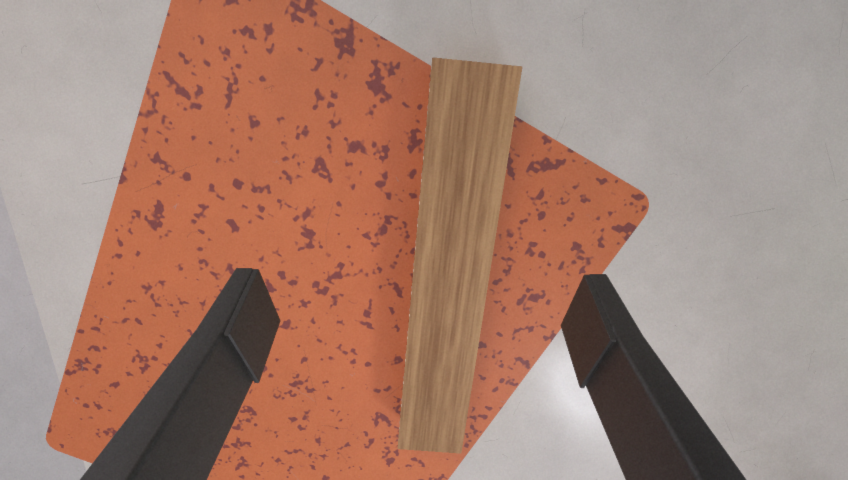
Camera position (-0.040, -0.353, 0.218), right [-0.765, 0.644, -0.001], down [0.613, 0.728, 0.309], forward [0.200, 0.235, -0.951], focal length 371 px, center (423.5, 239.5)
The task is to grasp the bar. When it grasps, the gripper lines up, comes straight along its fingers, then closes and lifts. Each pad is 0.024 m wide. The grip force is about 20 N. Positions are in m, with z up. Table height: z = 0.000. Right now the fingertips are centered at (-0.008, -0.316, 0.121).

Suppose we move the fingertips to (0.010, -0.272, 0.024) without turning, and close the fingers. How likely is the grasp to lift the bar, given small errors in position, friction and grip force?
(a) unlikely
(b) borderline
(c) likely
c

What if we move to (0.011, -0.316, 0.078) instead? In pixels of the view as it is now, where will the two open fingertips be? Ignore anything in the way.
(279, 276) and (492, 280)

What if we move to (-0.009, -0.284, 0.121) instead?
(350, 366) and (630, 371)

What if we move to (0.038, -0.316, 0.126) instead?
(161, 391) and (449, 396)

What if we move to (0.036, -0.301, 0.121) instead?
(213, 408) and (482, 412)

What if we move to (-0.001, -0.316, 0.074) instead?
(303, 255) and (513, 259)

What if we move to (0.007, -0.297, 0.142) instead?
(252, 418) and (591, 423)

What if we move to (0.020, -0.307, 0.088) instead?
(272, 316) and (492, 320)

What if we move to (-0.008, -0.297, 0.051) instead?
(357, 257) and (538, 260)
